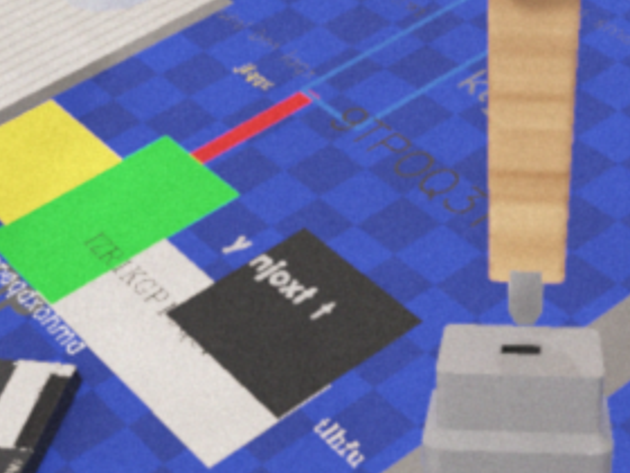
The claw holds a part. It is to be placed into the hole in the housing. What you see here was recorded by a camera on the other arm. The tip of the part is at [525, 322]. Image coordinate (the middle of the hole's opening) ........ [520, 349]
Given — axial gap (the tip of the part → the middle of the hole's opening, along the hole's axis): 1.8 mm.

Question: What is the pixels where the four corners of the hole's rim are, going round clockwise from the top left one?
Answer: [502, 344], [539, 345], [539, 354], [502, 353]
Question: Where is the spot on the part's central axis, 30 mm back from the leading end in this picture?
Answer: [533, 45]
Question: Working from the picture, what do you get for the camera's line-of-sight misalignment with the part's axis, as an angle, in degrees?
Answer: 66°
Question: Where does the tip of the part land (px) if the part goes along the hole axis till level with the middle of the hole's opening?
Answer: [524, 337]
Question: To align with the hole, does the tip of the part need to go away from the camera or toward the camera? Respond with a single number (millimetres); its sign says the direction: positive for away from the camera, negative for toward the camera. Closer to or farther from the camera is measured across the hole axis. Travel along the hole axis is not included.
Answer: -4.1
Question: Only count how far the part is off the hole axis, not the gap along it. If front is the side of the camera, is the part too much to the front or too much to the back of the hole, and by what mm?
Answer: Too much to the back, 4.1 mm.
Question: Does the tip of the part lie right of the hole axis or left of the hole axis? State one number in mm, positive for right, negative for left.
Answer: 0.4
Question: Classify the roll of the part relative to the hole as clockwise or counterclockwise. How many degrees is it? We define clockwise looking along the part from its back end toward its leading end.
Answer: Hard to tell from this view: probably between 14° clockwise and 17° counterclockwise. I'd look again from closer, or from another side.
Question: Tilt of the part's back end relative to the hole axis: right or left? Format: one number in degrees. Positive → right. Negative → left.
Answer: 0
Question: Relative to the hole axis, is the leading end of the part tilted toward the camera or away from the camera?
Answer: Away
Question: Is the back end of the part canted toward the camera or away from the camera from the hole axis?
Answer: Toward
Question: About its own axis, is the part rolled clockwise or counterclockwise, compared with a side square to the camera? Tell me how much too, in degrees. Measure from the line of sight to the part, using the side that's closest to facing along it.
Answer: Unclear from this view: probably between 16° clockwise and 15° counterclockwise. I'd look again from closer, or from another side.
